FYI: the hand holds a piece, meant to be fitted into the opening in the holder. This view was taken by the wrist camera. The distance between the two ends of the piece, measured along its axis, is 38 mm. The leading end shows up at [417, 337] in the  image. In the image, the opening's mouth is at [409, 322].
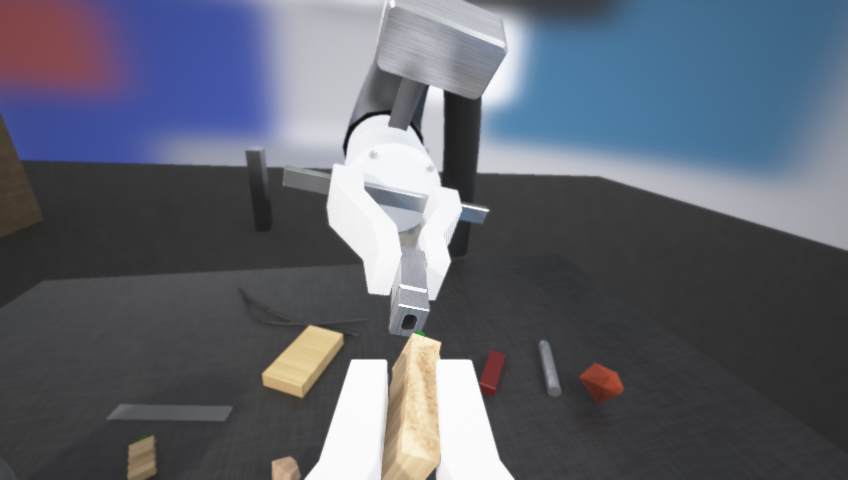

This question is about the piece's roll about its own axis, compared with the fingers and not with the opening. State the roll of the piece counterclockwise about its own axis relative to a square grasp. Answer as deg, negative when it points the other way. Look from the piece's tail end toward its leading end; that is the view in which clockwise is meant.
-22
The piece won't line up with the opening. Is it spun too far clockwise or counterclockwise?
It's spun 7° too far clockwise.
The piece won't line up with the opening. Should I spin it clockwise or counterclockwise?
Spin it 7° counterclockwise.
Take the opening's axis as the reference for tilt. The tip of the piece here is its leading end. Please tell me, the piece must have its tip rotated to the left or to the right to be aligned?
To the left.
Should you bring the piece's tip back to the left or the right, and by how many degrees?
The left, 5°
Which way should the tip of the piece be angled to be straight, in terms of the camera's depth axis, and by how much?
Toward the camera, 3°
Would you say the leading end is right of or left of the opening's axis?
right
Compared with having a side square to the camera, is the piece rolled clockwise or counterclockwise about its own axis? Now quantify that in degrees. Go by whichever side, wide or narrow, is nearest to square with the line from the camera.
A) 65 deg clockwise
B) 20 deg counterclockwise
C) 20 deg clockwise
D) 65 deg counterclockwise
C
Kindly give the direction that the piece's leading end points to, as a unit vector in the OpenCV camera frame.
[0.04, -0.46, 0.89]
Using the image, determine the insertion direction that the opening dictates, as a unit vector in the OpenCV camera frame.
[-0.05, -0.50, 0.86]
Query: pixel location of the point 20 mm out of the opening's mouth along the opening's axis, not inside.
[409, 376]
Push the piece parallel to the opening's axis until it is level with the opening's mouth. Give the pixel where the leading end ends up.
[416, 322]
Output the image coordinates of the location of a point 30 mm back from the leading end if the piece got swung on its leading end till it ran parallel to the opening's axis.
[420, 438]
